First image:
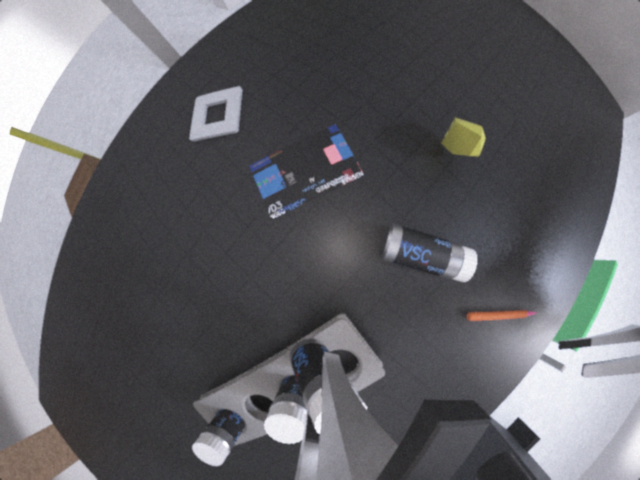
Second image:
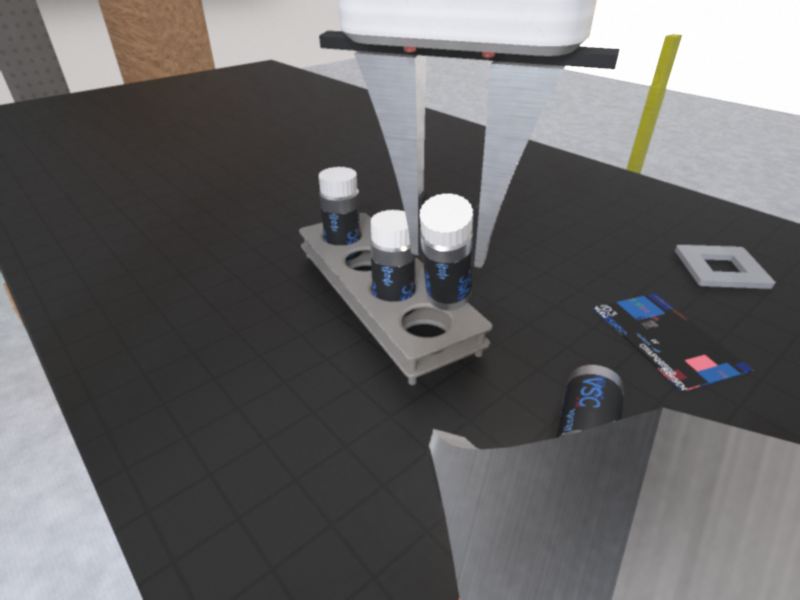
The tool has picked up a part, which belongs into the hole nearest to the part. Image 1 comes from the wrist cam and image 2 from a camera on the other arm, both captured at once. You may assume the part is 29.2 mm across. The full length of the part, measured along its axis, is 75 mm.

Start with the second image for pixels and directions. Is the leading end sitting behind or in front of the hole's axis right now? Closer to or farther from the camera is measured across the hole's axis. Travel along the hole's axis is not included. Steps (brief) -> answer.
The second image: leading end at (448,293), hole at (426,319)
The first image: leading end at (308,354), hole at (339,367)
Let g be the gap along the axis, d the offset away from the second image's camera, and s the offset to the right in the second image
s ≈ 13.3 mm
In the second image it looks 18.0 mm out along the axis: 0.78 g + 0.62 d - 0.02 s = 18.0
In the first image it looks -23.7 mm across the axis (right is positive): -1.0 d - 0.01 s = -23.7
Solving: g = 4.7 mm, d = 23.6 mm
Final answer: Behind
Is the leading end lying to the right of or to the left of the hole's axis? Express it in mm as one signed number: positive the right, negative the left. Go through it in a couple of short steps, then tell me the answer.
Leading end at (448,293), hole at (426,319)
Gap along the axis ≈ 4.5 mm
Pushed straight in, it lands at (448,298)
Its miss has a component of 20.8 px to the right
Scale that way ≈ 1.57 px/mm
Offset = 20.8 / 1.57 = 13.2 mm
Final answer: 13.2
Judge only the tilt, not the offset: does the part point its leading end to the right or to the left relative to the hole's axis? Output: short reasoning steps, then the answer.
Leading end at (448,293)
50 mm back along its center line: (447,243)
If it were straight, that would be at (454,224)
The difference has a component of 6.1 px to the left
At about 1.73 px/mm, that's 6.1 / 1.73 = 3.5 mm
Its tail end leans asin(3.5 / 50) = 4° that way, so its leading end points to the right
Final answer: Right
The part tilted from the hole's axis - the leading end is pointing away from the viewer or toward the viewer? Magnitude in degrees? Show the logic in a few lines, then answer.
If it were straight, the part would be seen about 55° from end-on
It's seen about 35° from end-on
Its tail end leans 55 - 35 = 20° toward the viewer, so its leading end points away from the viewer
Final answer: 20° away
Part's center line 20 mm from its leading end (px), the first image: (314,367)
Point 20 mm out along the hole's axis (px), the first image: (339,380)
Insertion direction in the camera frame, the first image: [0.09, 0.03, 1.00]
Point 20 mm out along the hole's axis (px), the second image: (427,293)
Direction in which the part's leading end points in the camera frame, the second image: [0.12, 0.54, 0.83]
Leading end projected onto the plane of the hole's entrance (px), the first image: (309,352)
